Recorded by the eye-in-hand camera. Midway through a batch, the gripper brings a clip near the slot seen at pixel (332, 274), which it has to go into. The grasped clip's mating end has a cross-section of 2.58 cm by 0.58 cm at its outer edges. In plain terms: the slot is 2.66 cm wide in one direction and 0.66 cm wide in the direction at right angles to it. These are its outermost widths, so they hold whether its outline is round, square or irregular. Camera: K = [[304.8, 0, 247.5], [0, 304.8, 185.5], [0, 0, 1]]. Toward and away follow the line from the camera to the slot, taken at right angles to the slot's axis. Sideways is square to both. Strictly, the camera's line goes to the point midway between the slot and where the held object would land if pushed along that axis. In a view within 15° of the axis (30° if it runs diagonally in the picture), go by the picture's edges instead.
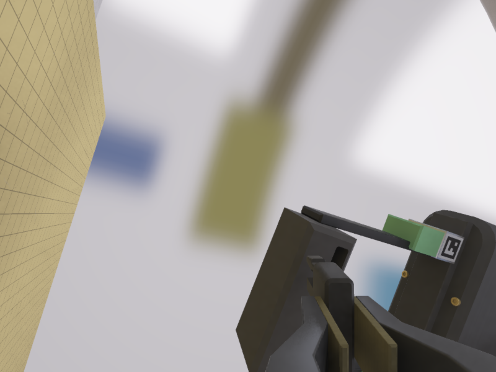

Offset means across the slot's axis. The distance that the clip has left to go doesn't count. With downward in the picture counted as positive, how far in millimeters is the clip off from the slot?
+8.2 mm

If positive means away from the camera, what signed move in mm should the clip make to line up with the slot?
+8.8 mm

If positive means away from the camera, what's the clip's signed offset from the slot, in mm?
-8.8 mm

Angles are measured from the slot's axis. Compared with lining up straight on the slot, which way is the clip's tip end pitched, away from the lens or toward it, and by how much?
Away from the lens, 14°

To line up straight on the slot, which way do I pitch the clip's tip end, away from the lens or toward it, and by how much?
Toward the lens, 14°

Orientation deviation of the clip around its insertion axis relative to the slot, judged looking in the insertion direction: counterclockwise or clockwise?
counterclockwise

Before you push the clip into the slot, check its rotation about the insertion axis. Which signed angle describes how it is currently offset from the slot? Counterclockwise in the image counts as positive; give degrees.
+22°
